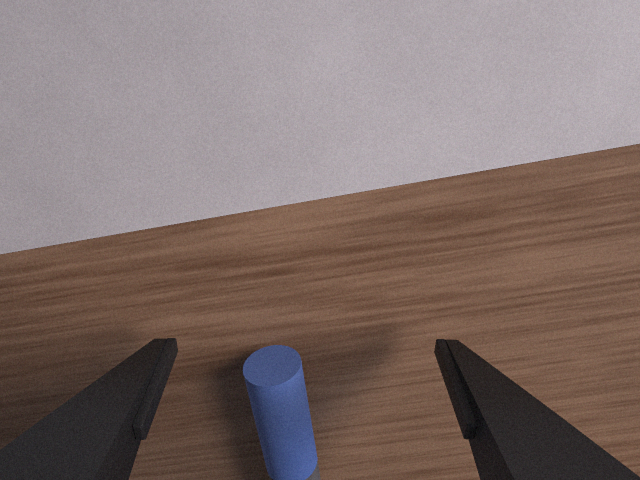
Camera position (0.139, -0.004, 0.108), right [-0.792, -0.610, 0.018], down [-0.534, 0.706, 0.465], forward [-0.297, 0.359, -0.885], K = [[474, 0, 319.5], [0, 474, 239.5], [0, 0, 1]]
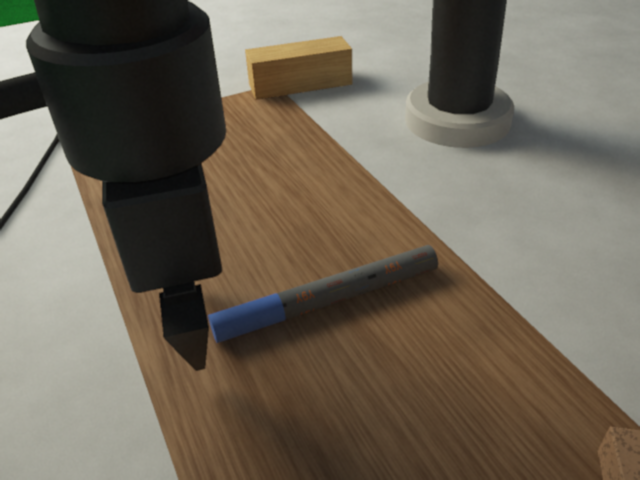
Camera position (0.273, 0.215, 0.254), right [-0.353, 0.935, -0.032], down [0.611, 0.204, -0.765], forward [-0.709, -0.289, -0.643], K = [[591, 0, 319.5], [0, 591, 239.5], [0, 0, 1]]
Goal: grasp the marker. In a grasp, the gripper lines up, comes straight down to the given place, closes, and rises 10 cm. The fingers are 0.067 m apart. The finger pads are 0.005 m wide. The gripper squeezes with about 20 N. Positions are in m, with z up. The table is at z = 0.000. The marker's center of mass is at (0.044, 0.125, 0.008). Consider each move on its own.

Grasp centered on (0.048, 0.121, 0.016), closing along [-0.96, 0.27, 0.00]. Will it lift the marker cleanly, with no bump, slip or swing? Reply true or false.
false

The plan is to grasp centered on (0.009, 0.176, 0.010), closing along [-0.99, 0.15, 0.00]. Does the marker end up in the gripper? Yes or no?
No

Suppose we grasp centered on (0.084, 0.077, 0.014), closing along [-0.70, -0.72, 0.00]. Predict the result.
It slips out as the fingers close.

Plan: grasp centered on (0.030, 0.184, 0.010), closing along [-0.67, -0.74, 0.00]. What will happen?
A finger hits the marker on the way in.

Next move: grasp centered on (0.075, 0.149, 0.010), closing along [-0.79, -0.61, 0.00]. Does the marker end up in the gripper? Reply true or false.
false

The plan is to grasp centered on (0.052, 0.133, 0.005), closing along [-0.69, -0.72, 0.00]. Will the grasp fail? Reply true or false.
false

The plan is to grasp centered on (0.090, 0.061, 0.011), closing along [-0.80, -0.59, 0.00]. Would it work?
No.

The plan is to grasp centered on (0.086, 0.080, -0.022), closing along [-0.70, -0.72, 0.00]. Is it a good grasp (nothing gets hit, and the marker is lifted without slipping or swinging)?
No.

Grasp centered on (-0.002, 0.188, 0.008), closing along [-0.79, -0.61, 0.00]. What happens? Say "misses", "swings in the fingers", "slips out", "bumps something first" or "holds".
misses

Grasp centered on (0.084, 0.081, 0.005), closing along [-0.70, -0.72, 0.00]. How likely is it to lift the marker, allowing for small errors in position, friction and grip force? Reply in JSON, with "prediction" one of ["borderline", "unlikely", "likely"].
{"prediction": "likely"}
